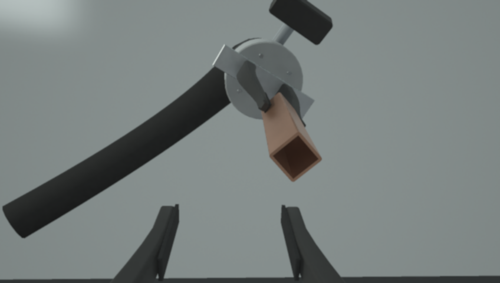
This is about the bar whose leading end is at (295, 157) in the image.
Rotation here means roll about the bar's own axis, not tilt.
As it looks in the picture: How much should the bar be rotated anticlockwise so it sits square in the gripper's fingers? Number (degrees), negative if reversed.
18
